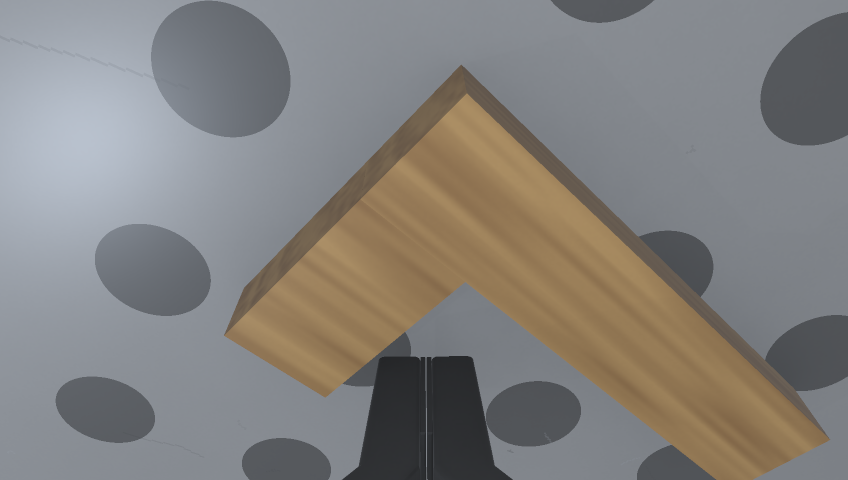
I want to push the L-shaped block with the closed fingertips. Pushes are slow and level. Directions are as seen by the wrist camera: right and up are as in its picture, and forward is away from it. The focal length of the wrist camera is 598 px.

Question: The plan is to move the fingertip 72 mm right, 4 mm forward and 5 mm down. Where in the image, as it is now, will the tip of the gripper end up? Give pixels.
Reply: (737, 413)

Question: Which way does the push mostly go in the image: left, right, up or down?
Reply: right

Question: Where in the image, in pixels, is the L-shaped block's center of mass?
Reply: (547, 304)

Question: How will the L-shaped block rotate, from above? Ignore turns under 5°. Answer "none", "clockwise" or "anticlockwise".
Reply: anticlockwise

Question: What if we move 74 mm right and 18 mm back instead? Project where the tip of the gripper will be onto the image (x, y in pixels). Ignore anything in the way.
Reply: (810, 418)

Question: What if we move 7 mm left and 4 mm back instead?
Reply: (396, 398)
